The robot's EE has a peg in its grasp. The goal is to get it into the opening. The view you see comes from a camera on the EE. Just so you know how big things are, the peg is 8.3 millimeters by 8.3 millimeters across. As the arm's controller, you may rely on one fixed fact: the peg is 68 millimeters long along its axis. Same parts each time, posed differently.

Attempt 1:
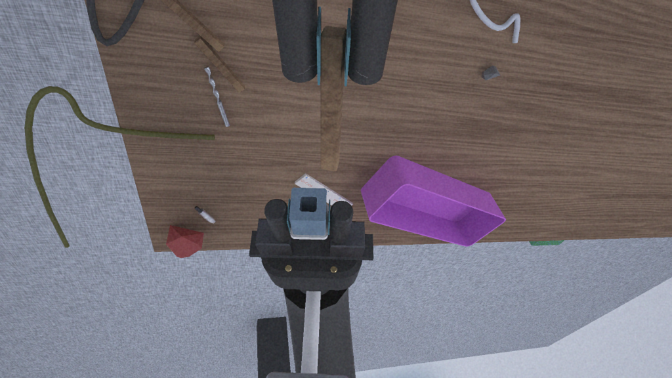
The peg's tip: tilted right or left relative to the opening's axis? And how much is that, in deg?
0.8° left

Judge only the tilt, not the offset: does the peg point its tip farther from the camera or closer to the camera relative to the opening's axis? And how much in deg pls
13.7° closer

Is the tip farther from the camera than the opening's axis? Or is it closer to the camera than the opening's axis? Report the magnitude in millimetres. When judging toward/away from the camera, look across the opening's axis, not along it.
7 mm farther
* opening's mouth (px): (308, 203)
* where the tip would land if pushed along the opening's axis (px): (329, 192)
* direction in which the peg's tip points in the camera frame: [-0.03, 0.65, 0.76]
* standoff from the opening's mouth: 31 mm

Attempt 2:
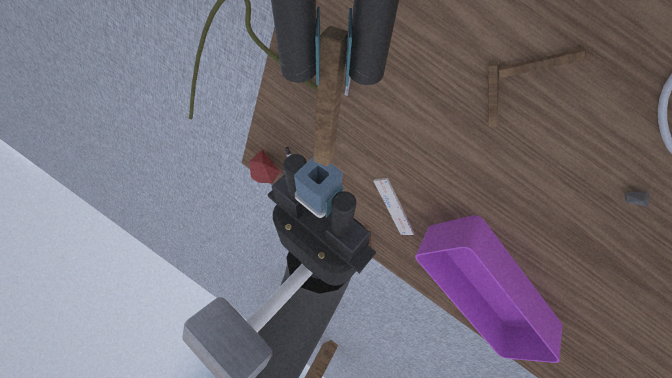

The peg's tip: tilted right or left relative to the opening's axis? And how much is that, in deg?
3.7° left

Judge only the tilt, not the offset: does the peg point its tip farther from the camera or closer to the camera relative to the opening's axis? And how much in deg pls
9.5° closer

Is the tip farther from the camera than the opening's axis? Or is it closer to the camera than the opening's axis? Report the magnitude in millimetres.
3 mm closer
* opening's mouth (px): (318, 174)
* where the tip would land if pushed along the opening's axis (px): (323, 179)
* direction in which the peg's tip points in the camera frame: [-0.09, 0.59, 0.80]
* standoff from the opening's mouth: 22 mm

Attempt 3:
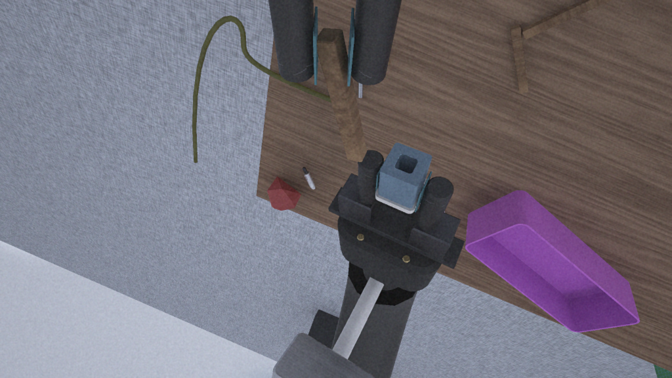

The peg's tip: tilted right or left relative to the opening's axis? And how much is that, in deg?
8.7° right

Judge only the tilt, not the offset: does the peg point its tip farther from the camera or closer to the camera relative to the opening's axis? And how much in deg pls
3.3° closer

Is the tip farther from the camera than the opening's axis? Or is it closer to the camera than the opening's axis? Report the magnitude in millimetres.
2 mm farther
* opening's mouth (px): (406, 163)
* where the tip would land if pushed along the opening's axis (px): (357, 156)
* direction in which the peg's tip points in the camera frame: [0.20, 0.55, 0.81]
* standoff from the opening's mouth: 2 mm
